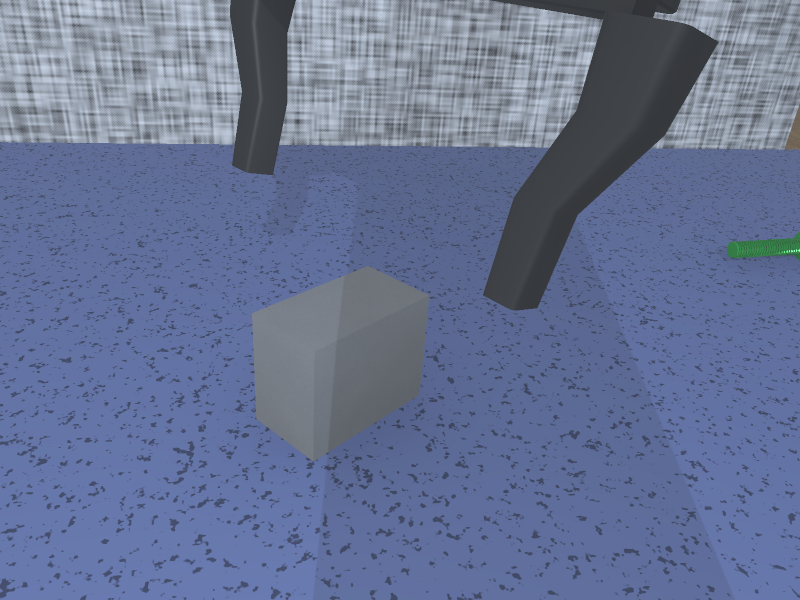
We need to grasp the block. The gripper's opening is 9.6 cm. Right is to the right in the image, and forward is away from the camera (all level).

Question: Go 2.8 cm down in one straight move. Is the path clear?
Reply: Yes.
